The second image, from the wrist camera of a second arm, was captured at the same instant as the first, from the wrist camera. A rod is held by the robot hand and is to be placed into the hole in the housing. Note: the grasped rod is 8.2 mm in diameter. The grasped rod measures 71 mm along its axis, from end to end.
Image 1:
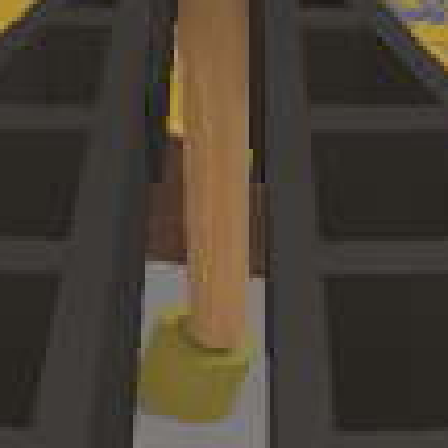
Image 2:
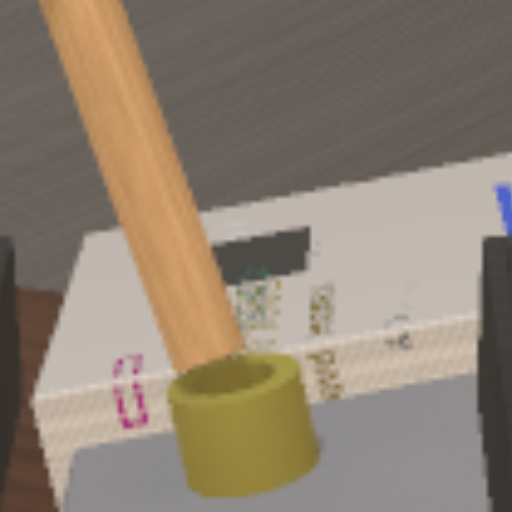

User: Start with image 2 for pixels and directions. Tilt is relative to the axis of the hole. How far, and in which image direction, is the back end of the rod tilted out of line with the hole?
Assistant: 7° to the left
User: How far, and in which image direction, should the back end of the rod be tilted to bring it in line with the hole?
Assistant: 7° to the right
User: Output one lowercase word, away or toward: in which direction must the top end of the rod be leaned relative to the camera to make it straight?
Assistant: toward
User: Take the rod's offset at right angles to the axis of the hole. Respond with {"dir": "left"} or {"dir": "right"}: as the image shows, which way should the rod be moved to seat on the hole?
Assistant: {"dir": "right"}
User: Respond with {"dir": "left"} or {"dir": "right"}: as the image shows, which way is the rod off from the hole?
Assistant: {"dir": "left"}
